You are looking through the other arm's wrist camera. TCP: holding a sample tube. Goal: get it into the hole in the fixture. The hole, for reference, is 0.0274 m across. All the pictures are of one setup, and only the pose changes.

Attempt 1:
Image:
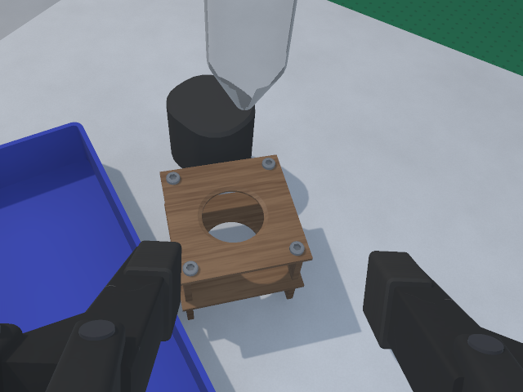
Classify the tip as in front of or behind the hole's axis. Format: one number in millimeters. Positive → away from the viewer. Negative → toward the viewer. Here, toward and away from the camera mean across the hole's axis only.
1.6
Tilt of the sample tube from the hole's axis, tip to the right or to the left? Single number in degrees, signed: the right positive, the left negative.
0
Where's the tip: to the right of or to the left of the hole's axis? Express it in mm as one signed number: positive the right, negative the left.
2.0
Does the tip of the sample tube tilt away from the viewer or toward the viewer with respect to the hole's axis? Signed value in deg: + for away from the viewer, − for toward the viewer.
8

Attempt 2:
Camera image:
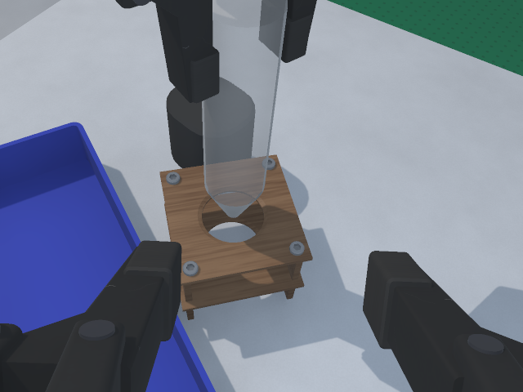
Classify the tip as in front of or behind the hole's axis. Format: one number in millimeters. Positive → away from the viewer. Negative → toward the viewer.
0.0
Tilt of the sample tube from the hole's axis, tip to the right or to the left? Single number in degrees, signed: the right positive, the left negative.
0
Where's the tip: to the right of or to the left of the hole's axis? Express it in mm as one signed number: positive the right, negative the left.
0.0
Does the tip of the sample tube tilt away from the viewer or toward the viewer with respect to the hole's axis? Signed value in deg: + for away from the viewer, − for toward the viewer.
0

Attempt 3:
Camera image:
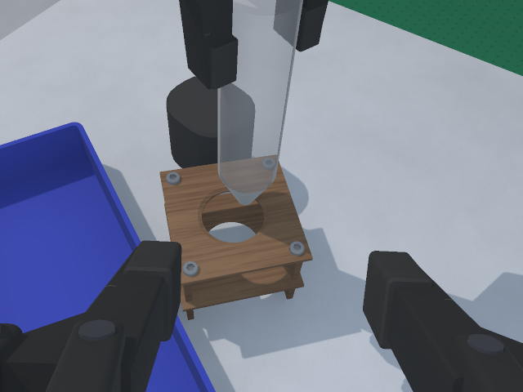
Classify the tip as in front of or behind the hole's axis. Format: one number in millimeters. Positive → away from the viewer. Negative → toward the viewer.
7.5
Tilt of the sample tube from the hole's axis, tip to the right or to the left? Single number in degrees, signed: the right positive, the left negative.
0
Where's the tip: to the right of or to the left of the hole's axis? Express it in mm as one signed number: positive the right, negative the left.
4.8
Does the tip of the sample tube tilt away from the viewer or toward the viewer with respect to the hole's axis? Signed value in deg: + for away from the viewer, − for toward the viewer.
0
